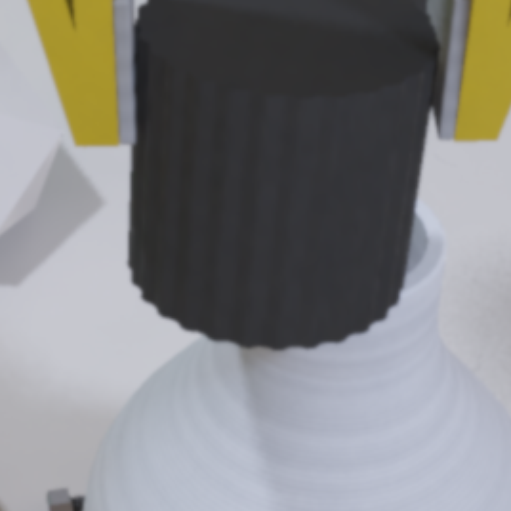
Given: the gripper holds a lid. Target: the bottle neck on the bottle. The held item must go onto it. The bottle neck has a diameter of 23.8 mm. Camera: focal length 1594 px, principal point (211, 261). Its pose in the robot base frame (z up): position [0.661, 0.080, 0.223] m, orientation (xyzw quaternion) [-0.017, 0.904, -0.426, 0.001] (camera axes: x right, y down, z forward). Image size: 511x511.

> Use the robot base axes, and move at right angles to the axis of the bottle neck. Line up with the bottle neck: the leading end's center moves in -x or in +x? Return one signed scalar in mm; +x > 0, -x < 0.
-8.0
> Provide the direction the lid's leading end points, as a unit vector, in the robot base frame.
[0.04, 0.10, -0.99]
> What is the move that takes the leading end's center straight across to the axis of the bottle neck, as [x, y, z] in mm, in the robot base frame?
[-8.0, -12.1, 0.0]
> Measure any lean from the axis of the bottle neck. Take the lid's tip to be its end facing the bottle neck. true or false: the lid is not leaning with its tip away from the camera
true
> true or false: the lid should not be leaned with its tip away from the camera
false
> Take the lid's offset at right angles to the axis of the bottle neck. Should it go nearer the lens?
No
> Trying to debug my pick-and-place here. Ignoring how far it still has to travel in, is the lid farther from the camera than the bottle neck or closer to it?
Closer
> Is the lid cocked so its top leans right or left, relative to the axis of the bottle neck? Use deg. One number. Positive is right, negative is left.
2.0
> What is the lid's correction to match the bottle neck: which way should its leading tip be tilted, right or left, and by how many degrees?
Right, 2.0 degrees
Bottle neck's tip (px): (338, 233)
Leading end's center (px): (265, 266)
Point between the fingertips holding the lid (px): (282, 103)
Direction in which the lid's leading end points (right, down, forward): [-0.06, 0.83, 0.56]
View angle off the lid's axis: 56.0 degrees
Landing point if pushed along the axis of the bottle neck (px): (264, 304)
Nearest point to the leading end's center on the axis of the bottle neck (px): (341, 196)
